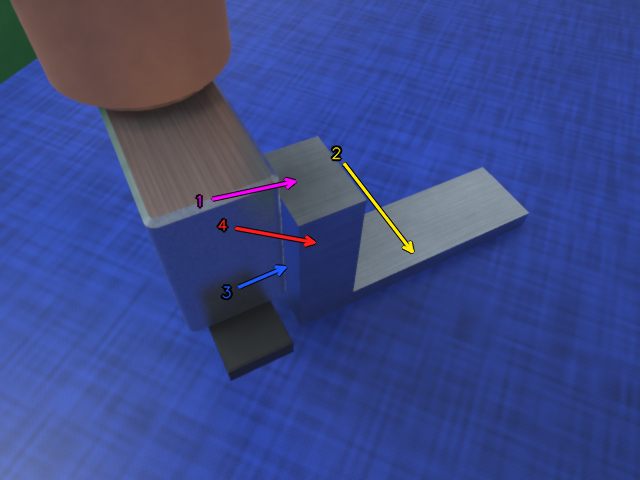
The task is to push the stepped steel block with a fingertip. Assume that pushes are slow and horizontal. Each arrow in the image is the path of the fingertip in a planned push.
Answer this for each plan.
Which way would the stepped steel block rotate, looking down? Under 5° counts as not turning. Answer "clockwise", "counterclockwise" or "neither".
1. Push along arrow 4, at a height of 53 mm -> counterclockwise
